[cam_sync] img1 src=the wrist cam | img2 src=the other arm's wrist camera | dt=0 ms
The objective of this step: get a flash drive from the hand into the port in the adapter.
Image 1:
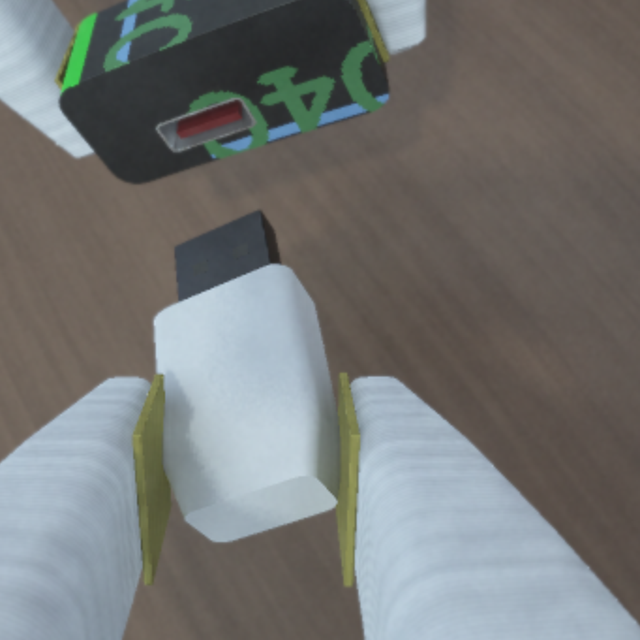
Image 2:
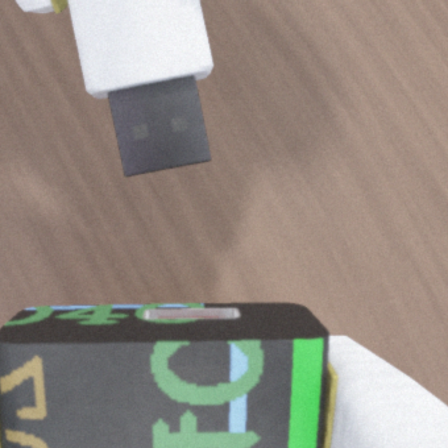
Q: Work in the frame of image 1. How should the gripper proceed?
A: Tilt the flash drive's rear end 7.4° left and 6.3° away from the camera, pivoting on its leading end. Shift the flash drive 0.34 cm left. Then slide it straight in.

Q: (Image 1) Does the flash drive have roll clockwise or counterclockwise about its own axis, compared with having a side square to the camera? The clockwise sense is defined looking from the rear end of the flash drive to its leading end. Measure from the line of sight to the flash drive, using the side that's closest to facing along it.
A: counterclockwise

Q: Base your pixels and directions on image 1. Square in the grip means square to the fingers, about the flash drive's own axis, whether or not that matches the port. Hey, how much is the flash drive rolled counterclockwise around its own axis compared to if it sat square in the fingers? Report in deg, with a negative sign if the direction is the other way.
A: +23.7

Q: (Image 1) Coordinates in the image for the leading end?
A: [224, 238]

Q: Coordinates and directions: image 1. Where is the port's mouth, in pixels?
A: [205, 125]

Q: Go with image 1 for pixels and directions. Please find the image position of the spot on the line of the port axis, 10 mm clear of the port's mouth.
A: [201, 176]

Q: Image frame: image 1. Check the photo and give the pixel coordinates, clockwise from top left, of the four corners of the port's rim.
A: [157, 126], [238, 98], [254, 124], [174, 150]

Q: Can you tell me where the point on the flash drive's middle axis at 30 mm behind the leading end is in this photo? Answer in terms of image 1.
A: [252, 444]

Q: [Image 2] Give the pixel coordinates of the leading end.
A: [168, 168]

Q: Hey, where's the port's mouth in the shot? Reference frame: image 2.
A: [191, 313]

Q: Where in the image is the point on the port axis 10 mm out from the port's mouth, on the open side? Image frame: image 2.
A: [190, 242]

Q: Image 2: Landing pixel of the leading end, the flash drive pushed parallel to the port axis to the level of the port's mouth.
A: [171, 310]

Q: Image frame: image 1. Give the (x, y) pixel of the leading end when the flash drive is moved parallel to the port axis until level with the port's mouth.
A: [230, 128]

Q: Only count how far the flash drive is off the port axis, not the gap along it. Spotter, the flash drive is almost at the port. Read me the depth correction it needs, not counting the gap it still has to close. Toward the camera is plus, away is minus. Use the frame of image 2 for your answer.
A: +1.9 mm

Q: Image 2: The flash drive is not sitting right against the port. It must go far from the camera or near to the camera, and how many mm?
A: Near to the camera, by 1.9 mm.
